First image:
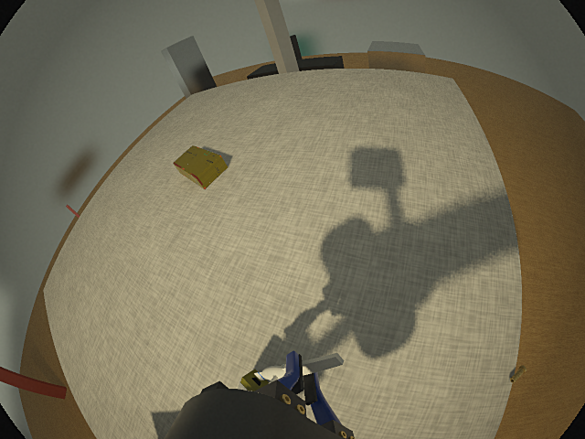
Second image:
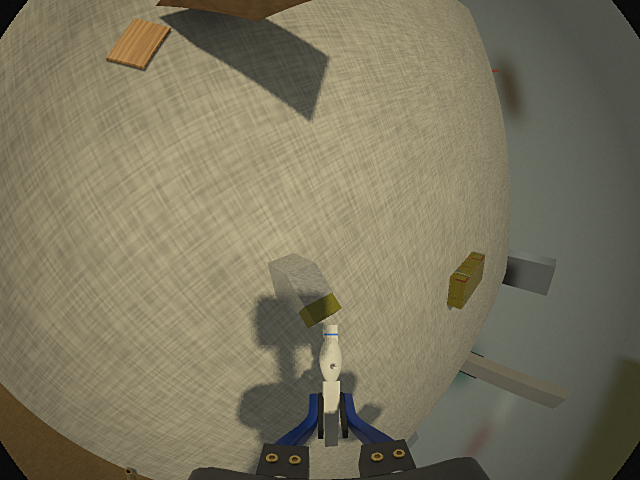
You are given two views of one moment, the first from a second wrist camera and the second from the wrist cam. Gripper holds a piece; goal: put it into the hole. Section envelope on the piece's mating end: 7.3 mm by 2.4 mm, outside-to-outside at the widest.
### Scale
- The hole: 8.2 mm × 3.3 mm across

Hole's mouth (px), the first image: [256, 381]
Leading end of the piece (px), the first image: [258, 375]
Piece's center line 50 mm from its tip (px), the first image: [311, 366]
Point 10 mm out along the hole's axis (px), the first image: [259, 375]
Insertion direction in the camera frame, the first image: [-0.29, 0.90, 0.33]
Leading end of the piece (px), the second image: [330, 325]
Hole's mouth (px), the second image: [324, 318]
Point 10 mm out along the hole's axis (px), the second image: [334, 334]
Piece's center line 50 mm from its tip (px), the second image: [331, 414]
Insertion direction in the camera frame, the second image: [-0.51, -0.80, 0.33]
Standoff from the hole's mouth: 4.6 mm
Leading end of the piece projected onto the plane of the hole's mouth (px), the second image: [326, 317]
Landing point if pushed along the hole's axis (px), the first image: [256, 378]

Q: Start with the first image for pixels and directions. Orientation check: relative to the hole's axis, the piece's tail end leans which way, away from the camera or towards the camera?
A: Towards

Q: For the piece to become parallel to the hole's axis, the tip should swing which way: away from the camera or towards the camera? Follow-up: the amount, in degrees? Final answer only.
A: Towards, 7 degrees

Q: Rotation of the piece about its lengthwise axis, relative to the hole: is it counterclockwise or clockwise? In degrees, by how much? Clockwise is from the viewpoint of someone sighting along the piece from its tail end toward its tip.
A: Can't tell exactly from this view: probably between 3 degrees clockwise and 25 degrees counterclockwise. A closer look or another angle would help.

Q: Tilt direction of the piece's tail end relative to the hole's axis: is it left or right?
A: Right

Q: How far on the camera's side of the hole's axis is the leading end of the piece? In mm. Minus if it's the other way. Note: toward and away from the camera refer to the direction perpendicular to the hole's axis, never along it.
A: -2.1

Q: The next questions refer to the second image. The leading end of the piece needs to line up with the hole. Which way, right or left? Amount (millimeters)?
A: Left, 0.9 mm

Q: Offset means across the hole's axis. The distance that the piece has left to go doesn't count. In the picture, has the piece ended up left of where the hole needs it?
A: No
